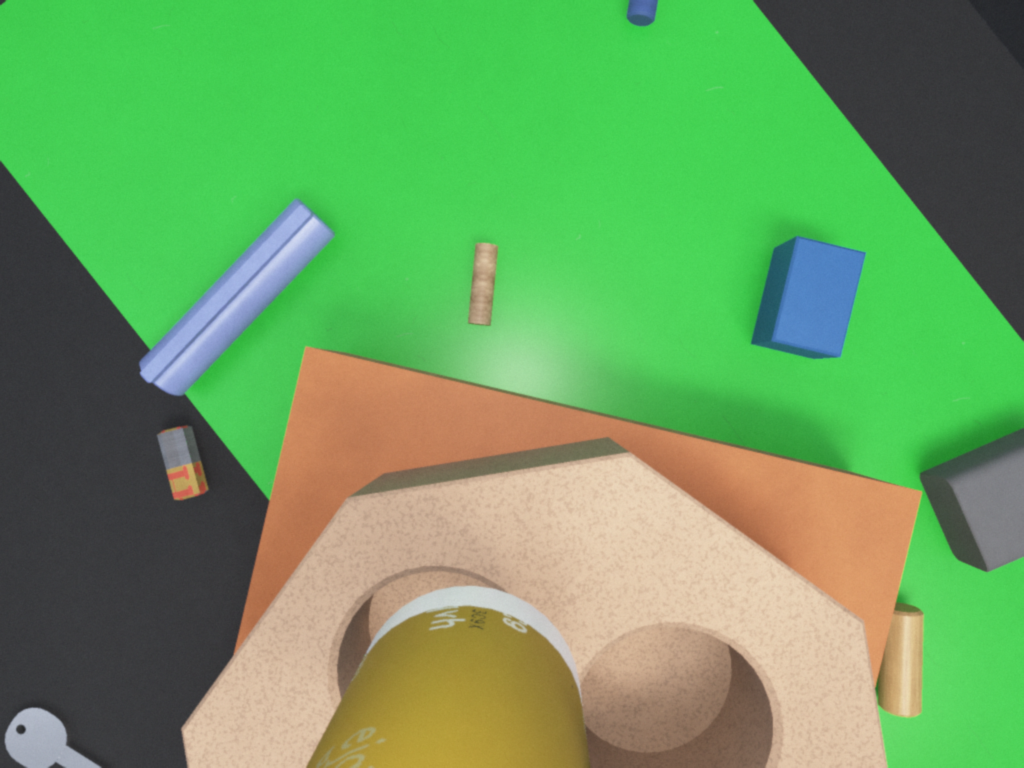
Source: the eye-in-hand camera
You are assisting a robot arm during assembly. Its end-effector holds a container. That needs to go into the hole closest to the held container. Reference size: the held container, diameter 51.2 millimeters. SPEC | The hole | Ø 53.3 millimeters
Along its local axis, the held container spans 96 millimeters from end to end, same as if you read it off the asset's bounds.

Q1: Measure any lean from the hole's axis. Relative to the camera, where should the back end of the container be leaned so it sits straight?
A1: Toward the camera
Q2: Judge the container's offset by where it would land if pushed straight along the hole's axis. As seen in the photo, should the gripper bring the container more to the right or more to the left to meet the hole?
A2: It should bring it more to the left.
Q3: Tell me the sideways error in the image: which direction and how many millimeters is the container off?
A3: Right, 9.0 mm
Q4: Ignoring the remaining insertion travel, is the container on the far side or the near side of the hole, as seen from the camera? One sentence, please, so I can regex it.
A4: It is on the near side.
